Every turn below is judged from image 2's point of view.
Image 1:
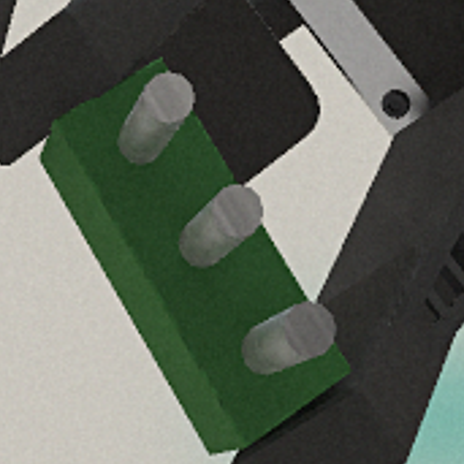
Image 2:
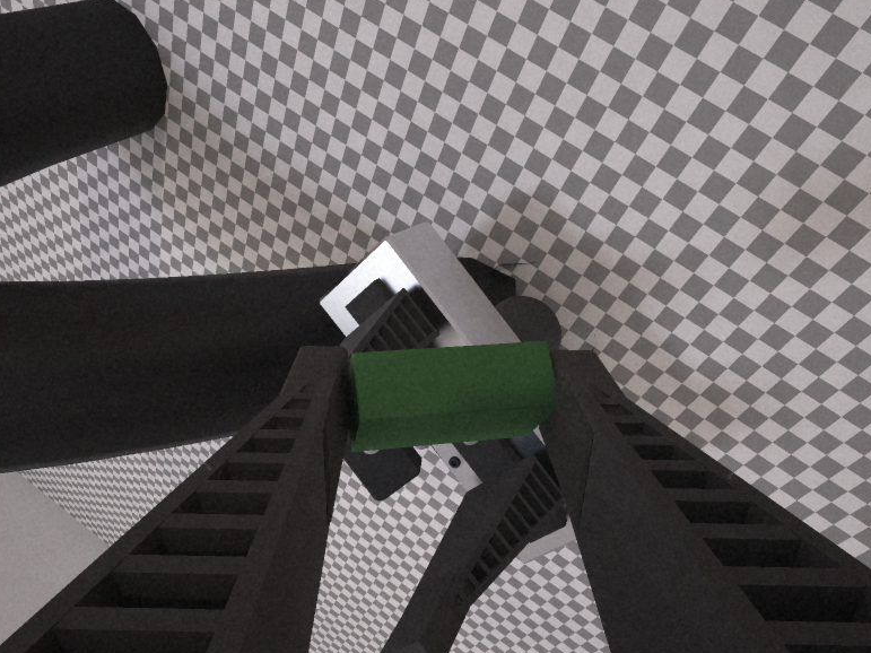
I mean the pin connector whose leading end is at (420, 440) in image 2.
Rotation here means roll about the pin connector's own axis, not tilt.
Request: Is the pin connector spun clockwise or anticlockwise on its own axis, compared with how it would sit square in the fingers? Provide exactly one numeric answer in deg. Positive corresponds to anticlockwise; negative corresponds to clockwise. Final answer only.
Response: 9
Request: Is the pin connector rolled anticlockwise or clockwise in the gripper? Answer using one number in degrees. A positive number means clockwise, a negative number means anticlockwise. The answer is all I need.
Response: -9
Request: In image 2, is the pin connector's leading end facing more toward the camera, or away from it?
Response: Away
